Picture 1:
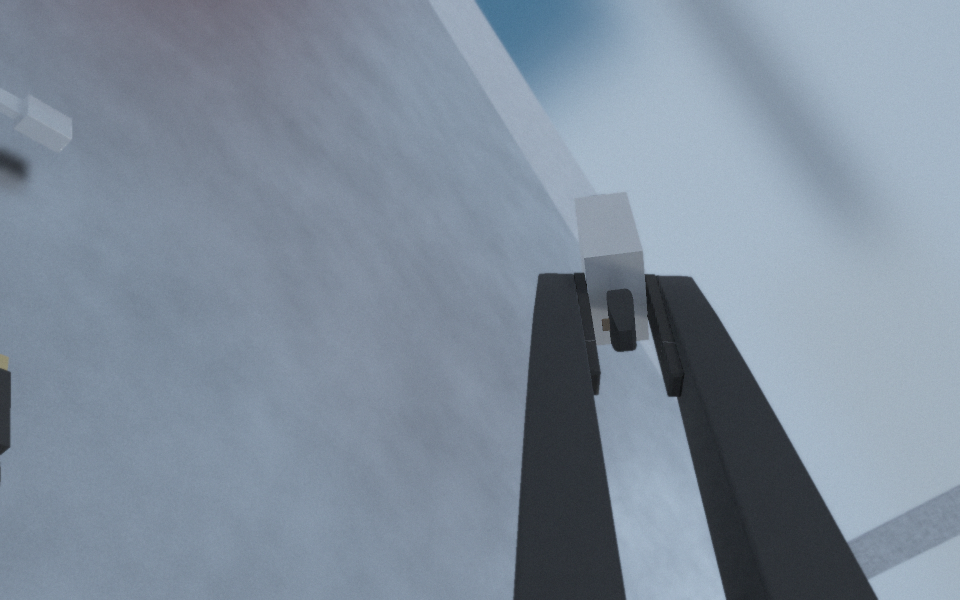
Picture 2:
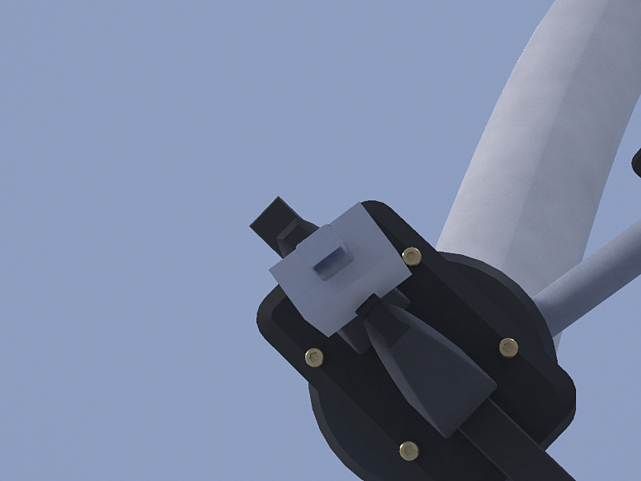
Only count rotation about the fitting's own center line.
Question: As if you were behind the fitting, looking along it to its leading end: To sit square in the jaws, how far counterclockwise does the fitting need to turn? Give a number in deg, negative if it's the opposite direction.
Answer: -9

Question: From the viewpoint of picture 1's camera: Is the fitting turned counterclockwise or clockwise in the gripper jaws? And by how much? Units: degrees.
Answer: 9° counterclockwise
